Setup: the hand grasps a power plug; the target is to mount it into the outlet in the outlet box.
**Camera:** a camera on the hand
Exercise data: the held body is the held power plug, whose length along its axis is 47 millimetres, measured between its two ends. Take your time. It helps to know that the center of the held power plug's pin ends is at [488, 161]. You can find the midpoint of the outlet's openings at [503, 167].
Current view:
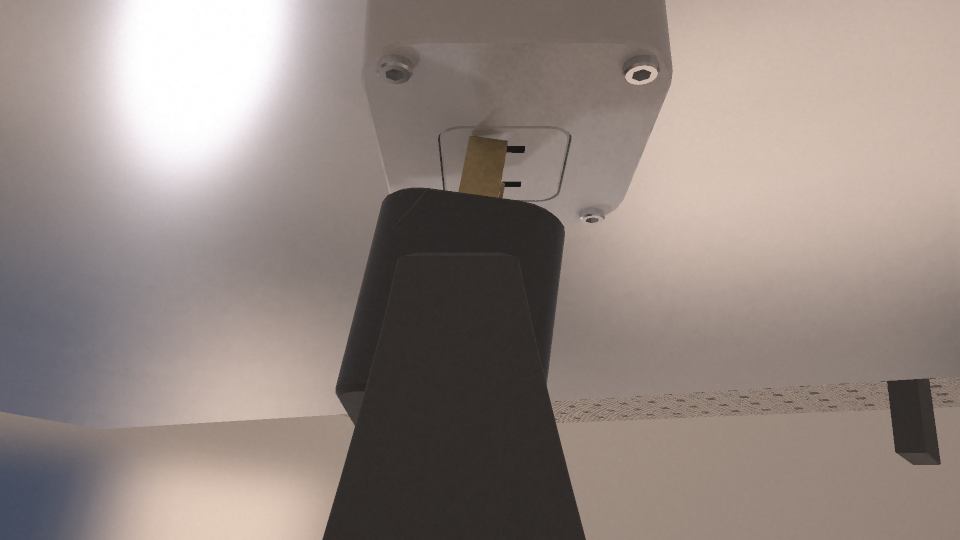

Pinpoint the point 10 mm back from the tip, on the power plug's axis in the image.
[479, 211]

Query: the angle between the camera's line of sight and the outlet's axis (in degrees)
61.3

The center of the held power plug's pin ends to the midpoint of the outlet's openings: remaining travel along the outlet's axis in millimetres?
1.2 mm

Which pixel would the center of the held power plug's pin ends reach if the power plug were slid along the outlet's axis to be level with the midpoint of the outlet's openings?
[488, 155]

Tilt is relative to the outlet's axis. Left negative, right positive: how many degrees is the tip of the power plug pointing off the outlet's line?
8.7°

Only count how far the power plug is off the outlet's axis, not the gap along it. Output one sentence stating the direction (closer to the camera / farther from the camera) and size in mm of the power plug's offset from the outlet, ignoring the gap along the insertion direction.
The power plug is 4.3 mm closer to the camera.

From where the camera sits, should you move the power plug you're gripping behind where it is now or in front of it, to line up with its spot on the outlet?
Behind

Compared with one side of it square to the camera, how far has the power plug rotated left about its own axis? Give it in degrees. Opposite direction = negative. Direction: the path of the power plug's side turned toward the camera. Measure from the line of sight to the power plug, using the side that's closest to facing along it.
+4.9

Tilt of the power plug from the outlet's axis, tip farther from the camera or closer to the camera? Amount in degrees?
5.4 deg farther

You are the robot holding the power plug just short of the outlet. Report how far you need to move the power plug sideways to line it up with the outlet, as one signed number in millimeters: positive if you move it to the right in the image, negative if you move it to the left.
+2.6 mm

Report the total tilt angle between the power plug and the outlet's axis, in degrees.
10.2
